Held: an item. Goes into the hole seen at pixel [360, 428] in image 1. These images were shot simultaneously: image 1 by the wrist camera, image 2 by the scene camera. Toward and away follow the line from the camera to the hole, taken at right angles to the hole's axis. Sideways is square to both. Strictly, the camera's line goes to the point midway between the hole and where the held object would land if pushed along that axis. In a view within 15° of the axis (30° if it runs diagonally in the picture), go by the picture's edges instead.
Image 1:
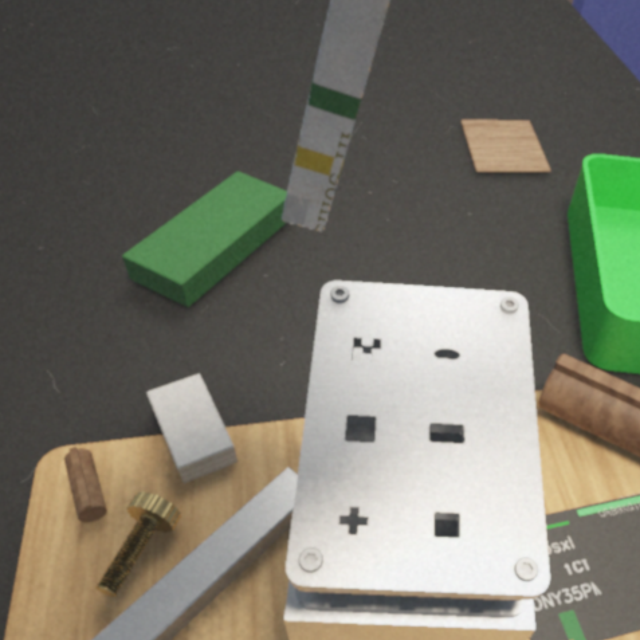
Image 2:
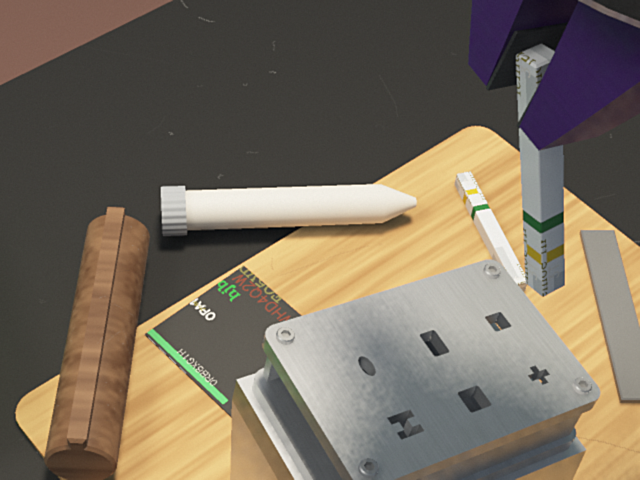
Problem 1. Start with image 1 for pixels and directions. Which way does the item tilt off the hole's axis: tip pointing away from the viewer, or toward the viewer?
Toward
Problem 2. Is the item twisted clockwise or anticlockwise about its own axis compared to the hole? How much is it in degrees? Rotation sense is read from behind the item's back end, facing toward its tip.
Anticlockwise, 1°
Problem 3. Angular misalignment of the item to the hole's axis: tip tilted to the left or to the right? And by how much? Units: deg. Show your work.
Tip at (303, 216)
30 mm back along its center line: (349, 37)
If it were straight, that would be at (285, 47)
The difference has a component of 64.7 px to the right
At about 7.43 px/mm, that's 64.7 / 7.43 = 8.7 mm
Its back end leans asin(8.7 / 30) = 17° that way, so its tip points to the left
=> Left, 17°
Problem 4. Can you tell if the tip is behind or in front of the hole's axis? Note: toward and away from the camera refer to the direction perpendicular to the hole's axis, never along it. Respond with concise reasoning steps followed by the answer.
Image 1: tip at (303, 216), hole at (360, 428)
Image 2: tip at (545, 285), hole at (474, 398)
Let g be the gap along the axis, d the offset away from image 1's camera, and s the offset to the right in image 1
s ≈ -9.0 mm
In image 1 it looks 36.6 mm out along the axis: 0.46 g + 0.89 d + 0.05 s = 36.6
In image 2 it looks 32.9 mm out along the axis: 0.65 g - 0.67 d + 0.36 s = 32.9
Solving: g = 64.3 mm, d = 8.4 mm
=> Behind
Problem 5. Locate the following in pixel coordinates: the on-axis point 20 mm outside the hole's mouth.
(360, 388)
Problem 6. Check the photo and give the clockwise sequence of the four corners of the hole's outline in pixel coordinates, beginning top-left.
(346, 414), (376, 415), (375, 443), (344, 441)
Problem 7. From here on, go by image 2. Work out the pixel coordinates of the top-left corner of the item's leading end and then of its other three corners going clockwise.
(527, 284), (547, 273), (563, 286), (543, 296)
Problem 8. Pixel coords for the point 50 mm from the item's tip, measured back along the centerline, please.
(540, 116)
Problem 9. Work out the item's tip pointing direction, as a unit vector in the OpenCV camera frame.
[0.14, 0.77, 0.62]
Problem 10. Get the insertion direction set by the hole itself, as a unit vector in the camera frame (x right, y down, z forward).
[-0.19, 0.68, 0.71]
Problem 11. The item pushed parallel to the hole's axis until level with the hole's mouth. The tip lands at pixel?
(473, 433)
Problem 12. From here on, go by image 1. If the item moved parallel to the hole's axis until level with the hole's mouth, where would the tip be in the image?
(323, 401)
